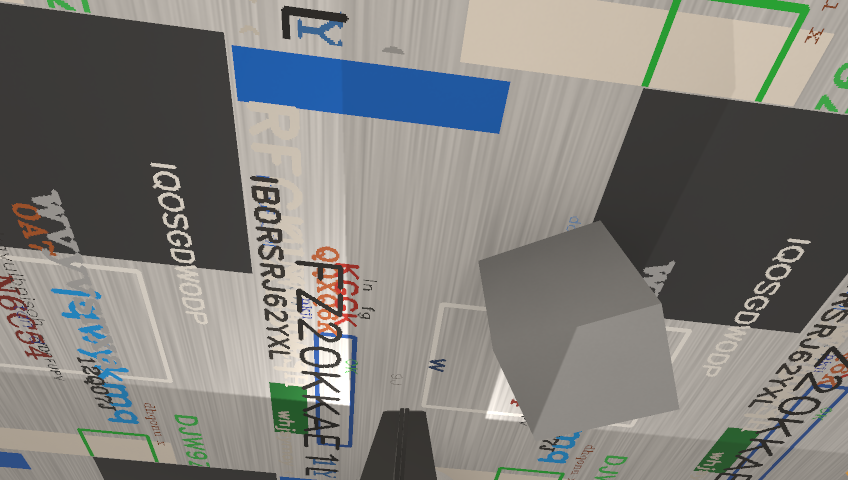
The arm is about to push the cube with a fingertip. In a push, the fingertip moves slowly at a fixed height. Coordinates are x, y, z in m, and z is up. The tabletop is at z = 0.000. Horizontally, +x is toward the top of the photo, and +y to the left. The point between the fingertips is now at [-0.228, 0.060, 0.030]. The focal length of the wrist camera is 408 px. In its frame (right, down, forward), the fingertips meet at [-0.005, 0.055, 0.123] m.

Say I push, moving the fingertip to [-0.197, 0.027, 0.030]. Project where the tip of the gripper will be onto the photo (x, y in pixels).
[528, 349]

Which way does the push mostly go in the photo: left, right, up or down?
right

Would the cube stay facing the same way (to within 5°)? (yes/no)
no

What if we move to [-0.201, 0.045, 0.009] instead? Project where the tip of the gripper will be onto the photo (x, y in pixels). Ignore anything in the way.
[455, 309]
